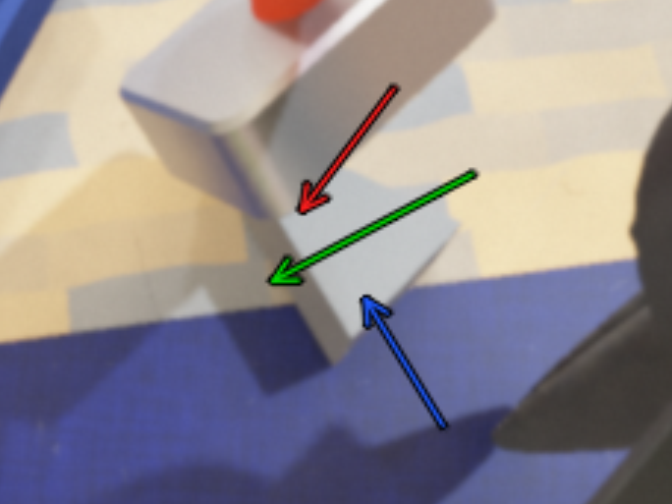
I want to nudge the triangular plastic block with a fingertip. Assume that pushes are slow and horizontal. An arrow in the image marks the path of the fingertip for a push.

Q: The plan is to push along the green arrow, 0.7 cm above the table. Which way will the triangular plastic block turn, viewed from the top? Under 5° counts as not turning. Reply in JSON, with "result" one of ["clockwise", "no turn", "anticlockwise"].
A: {"result": "clockwise"}
